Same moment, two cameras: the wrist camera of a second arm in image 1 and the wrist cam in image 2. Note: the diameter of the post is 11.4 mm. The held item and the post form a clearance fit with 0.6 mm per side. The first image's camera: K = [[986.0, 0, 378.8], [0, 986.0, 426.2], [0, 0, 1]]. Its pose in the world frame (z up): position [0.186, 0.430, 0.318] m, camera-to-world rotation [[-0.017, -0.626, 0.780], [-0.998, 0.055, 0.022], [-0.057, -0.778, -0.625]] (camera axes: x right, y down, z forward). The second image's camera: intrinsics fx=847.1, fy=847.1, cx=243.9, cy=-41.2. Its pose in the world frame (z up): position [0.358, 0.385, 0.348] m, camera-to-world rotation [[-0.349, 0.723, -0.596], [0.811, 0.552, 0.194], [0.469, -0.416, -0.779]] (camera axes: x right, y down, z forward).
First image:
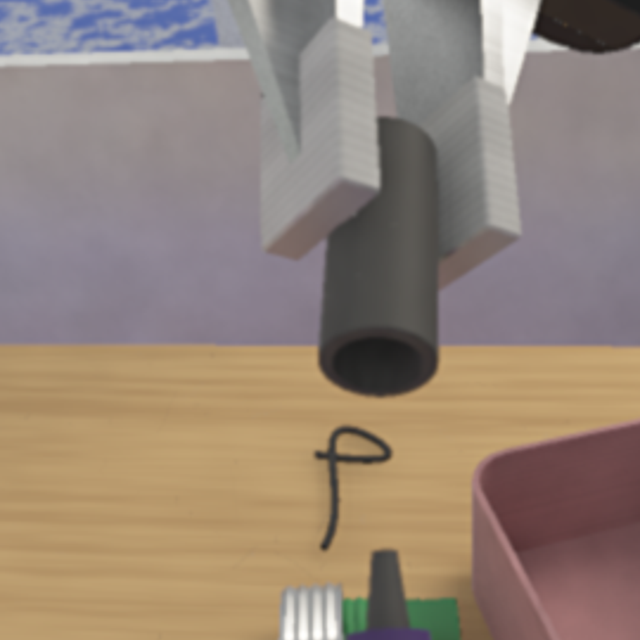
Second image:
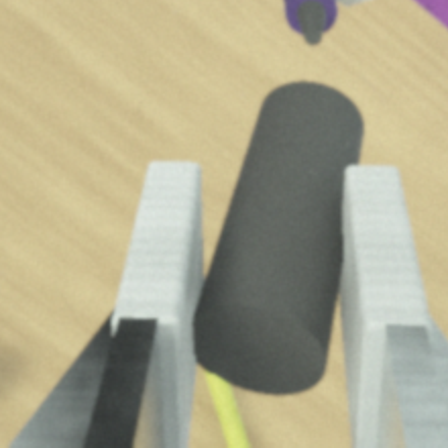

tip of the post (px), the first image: (384, 551)
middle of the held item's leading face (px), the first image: (378, 364)
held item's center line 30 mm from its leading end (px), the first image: (383, 203)
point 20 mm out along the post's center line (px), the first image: (377, 401)
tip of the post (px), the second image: (313, 37)
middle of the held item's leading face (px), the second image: (311, 121)
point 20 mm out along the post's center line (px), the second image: (317, 95)
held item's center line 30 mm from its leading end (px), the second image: (272, 282)
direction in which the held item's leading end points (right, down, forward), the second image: [0.23, -0.51, 0.83]
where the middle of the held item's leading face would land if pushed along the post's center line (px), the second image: (306, 42)
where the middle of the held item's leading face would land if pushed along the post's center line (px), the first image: (387, 553)

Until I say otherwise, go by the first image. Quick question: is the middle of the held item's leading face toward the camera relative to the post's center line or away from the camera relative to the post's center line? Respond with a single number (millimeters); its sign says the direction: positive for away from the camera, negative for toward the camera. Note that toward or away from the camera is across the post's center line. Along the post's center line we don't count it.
1.6

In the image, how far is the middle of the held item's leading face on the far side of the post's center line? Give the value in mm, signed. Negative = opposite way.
1.6

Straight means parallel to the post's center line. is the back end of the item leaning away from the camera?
yes

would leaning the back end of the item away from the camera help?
no

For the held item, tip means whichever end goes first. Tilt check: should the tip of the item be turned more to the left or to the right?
right

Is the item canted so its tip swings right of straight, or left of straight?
Left

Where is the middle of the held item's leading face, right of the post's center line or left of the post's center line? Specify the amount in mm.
right, 0.4 mm

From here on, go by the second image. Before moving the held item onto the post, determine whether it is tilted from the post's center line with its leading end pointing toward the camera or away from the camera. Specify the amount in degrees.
toward, 8°
